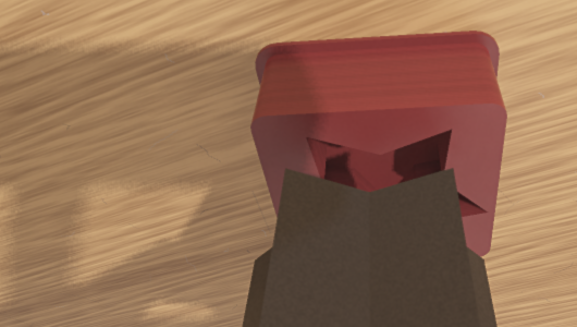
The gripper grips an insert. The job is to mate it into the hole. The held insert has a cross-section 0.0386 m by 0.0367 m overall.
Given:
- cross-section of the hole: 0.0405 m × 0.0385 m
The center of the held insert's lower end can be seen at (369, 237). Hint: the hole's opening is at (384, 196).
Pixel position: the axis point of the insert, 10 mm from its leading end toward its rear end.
(369, 296)
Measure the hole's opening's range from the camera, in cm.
10.4 cm
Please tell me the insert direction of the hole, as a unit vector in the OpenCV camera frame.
[-0.01, -0.63, 0.78]
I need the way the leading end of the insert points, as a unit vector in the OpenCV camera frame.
[0.00, -0.61, 0.79]
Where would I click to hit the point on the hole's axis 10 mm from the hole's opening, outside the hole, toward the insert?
(385, 242)
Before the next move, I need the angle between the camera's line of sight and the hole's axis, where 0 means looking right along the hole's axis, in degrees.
52
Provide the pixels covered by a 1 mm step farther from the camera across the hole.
3.3
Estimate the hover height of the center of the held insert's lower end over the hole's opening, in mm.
14.2
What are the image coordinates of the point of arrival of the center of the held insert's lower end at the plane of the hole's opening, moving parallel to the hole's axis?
(369, 169)
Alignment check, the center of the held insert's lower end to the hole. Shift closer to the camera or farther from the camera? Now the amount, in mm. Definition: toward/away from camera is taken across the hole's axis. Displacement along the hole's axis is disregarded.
7.9 mm farther
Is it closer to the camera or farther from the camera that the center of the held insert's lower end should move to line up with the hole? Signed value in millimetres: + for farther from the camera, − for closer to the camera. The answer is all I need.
7.9
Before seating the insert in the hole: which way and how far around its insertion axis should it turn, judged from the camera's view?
counterclockwise 4°
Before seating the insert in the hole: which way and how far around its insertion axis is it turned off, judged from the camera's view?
clockwise 4°
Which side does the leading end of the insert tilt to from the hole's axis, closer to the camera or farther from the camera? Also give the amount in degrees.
1° farther
